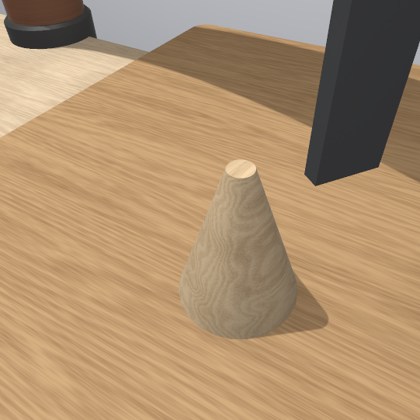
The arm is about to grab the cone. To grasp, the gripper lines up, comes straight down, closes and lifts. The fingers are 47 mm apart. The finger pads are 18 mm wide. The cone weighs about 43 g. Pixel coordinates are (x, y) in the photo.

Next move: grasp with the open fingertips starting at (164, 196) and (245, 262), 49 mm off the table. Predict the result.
It slips out as the fingers close.
